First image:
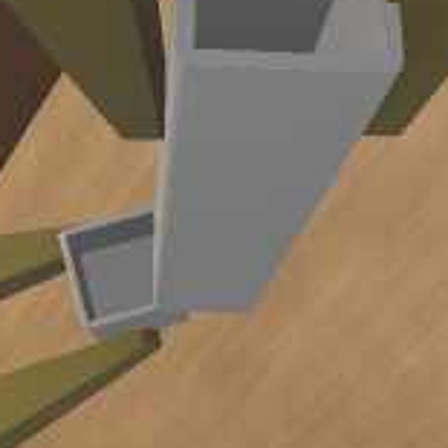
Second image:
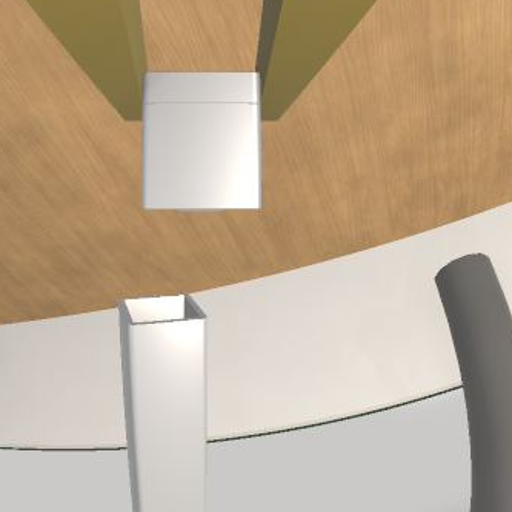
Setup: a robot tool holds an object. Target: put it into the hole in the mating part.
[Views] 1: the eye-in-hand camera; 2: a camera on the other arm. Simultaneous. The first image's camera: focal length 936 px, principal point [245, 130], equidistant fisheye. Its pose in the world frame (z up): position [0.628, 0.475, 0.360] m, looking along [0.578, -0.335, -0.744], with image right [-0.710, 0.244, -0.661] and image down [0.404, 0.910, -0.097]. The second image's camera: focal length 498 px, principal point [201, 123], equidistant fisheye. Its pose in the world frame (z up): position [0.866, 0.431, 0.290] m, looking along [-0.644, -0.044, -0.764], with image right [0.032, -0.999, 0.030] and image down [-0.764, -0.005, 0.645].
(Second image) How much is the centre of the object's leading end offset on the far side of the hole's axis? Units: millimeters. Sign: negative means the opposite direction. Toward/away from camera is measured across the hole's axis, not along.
18.4
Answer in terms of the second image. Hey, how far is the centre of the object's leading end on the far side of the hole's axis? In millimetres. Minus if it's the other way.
18.4
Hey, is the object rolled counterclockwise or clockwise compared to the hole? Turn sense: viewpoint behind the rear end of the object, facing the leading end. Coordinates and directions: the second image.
clockwise
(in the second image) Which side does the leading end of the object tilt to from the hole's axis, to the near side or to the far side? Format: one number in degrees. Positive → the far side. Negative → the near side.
-6
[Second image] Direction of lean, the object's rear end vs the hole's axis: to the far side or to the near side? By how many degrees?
6 degrees to the far side
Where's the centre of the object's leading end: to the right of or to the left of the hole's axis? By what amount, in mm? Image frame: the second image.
9.8 mm left
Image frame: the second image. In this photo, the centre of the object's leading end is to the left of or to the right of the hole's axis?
left
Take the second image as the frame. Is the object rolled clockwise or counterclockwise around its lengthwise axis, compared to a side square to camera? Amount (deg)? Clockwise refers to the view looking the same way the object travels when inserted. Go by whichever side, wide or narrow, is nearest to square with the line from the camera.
11 degrees clockwise
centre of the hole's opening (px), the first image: [120, 266]
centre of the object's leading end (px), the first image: [204, 263]
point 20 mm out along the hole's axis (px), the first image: [108, 246]
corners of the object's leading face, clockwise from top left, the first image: [154, 213], [253, 216], [254, 313], [152, 311]
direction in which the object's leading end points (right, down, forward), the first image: [-0.11, 0.37, 0.92]
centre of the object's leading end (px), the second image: [160, 308]
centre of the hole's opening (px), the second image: [201, 207]
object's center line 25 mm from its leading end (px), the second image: [162, 389]
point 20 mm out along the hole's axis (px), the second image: [201, 295]
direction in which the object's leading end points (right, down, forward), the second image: [0.00, -1.00, 0.00]
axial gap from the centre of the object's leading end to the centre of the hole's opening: 27.7 mm
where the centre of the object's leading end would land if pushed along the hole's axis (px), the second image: [159, 203]
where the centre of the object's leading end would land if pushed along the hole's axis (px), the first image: [208, 288]
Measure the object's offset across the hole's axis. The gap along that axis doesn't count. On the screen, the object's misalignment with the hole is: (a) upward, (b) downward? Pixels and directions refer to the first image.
(b) downward
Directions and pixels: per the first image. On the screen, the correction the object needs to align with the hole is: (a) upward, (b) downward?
(a) upward
